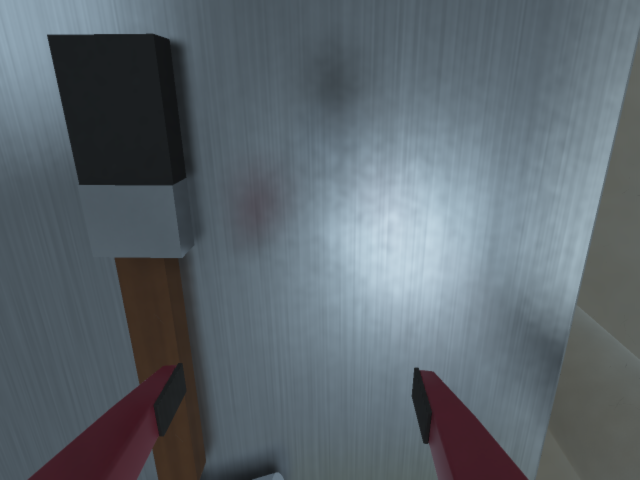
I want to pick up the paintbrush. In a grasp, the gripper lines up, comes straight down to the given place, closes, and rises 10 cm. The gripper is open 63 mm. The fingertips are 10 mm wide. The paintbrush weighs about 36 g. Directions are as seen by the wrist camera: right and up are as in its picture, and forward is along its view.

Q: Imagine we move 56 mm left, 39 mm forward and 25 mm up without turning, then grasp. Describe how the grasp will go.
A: It's held firmly, and lifts cleanly.

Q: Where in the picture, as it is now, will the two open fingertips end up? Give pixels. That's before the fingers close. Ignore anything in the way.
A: [72, 275] and [237, 277]
